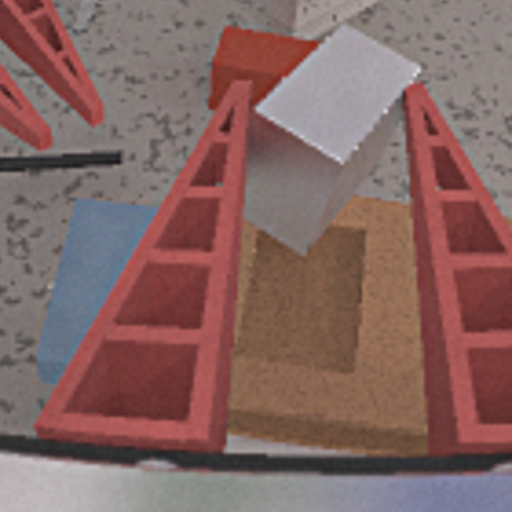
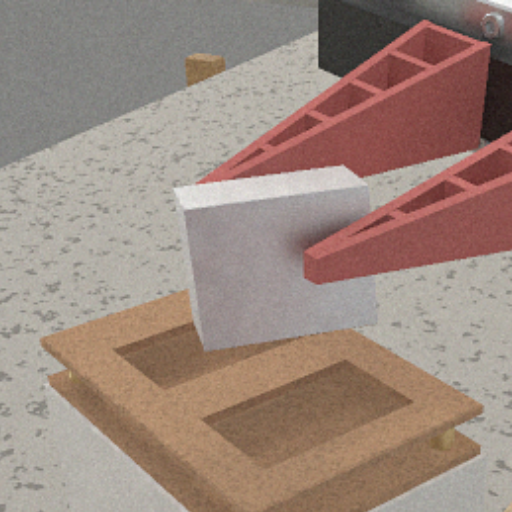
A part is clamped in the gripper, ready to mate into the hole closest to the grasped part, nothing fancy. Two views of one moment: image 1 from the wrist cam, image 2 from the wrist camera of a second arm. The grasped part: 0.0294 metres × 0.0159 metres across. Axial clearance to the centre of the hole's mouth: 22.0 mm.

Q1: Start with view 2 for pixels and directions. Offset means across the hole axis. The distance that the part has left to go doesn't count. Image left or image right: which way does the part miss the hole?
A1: Image left
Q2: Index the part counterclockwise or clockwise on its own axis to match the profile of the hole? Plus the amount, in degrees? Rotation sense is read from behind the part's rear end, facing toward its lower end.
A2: Counterclockwise, 23.7 deg
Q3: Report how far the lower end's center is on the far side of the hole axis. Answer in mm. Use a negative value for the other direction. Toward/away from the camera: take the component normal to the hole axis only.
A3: -6.3
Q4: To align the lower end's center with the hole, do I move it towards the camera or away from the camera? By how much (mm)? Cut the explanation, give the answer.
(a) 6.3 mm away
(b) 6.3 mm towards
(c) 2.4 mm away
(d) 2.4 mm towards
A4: a
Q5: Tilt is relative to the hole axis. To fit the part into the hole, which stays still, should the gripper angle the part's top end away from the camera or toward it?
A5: Angle the top end 7.6 degrees toward the camera.
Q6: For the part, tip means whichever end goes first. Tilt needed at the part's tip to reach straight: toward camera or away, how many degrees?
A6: Away, 7.6°
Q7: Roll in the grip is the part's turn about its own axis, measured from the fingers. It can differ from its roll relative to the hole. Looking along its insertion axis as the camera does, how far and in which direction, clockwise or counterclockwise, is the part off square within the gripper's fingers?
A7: It's 29.3° clockwise off square in the fingers.
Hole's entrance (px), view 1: [305, 289]
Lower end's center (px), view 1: [307, 181]
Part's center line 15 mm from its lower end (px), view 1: [329, 123]
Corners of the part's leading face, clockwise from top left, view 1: [309, 116], [381, 159], [303, 257], [224, 206]
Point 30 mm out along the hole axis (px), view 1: [326, 179]
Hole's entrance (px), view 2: [308, 410]
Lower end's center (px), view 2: [283, 322]
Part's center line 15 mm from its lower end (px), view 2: [274, 237]
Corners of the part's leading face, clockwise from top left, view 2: [193, 321], [353, 296], [377, 324], [205, 352]
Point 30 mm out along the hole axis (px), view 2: [301, 263]
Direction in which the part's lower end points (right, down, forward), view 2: [0.07, 0.88, 0.48]
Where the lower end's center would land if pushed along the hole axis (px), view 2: [289, 429]
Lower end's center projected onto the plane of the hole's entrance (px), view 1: [293, 260]
